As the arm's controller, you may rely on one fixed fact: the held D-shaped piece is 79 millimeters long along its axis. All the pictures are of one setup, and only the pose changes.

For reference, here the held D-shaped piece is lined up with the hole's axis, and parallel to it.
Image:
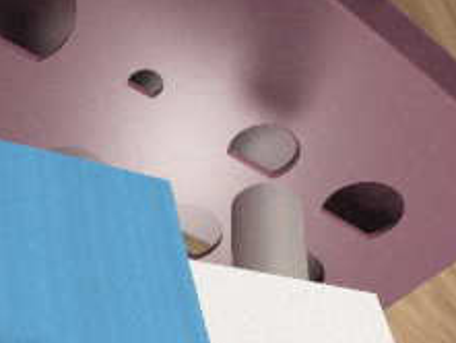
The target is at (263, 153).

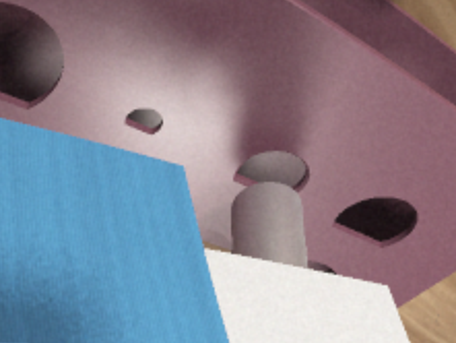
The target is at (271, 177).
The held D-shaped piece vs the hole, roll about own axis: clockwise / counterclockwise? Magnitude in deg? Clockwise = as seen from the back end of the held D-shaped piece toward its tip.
27° counterclockwise
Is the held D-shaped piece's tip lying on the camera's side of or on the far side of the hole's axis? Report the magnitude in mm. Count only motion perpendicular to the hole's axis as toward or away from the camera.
0.8 mm to the camera's side
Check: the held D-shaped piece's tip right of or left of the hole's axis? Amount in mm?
2.0 mm left

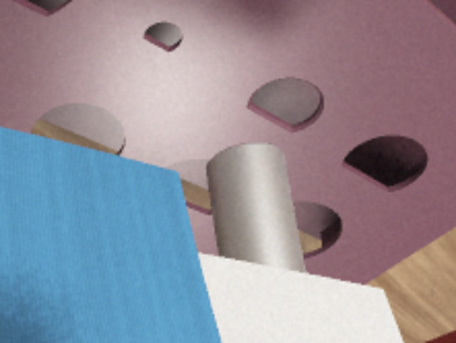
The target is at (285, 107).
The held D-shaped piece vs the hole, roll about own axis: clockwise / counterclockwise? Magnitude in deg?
19° counterclockwise
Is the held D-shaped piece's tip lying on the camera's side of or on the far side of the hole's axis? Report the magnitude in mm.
9.4 mm to the camera's side
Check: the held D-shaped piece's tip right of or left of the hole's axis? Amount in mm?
10.4 mm left

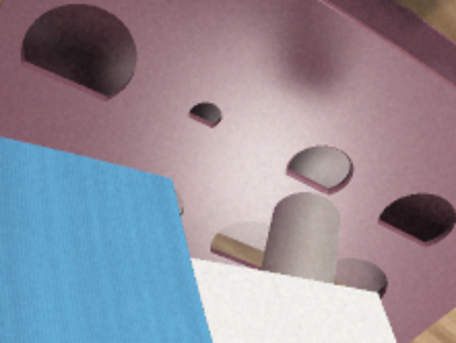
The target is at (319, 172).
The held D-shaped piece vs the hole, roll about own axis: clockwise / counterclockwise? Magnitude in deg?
4° clockwise
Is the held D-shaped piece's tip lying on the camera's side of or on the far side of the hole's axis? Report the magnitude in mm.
8.9 mm to the camera's side
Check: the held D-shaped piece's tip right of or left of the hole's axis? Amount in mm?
4.1 mm left

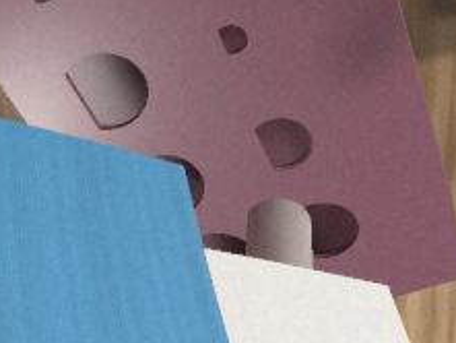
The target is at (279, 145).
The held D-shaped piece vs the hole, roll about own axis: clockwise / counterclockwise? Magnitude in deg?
0°
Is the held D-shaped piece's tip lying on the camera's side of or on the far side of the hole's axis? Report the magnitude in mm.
2.5 mm to the camera's side
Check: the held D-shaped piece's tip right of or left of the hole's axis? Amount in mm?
1.0 mm left

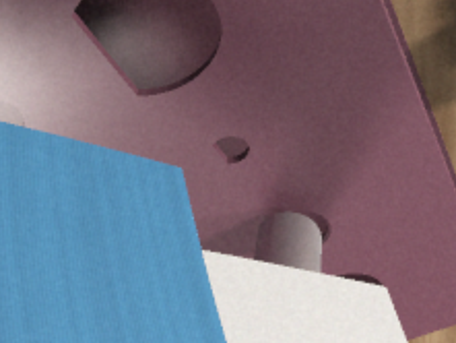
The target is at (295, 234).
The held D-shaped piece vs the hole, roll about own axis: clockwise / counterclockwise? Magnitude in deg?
3° counterclockwise
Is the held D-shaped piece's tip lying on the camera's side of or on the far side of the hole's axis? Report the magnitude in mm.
5.5 mm to the camera's side
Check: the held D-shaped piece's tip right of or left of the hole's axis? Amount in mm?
1.9 mm left

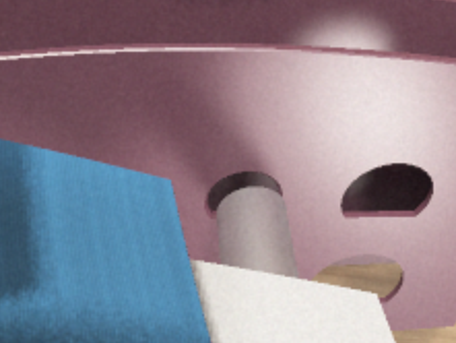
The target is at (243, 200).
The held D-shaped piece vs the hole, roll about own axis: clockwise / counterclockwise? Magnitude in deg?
32° clockwise
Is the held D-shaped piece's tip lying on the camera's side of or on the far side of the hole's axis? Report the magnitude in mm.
1.4 mm to the far side
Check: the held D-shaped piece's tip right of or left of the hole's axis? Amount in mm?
1.4 mm right

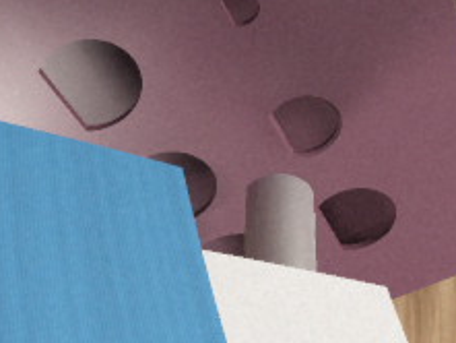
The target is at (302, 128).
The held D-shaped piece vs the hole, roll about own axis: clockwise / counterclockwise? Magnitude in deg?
1° counterclockwise
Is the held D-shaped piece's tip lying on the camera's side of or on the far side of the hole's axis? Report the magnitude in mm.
8.5 mm to the far side
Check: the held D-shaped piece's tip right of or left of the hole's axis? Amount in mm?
8.7 mm left
